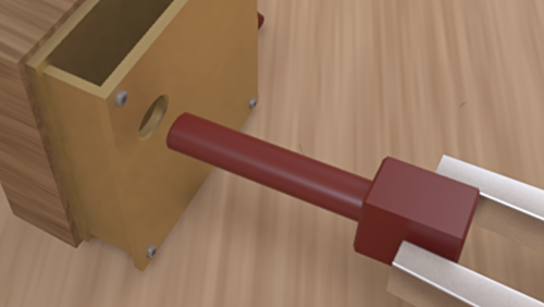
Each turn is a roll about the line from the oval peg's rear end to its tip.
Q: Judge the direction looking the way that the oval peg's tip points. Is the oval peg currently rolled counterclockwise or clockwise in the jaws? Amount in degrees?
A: 11° clockwise
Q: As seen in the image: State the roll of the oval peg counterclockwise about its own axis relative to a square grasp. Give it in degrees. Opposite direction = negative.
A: -11
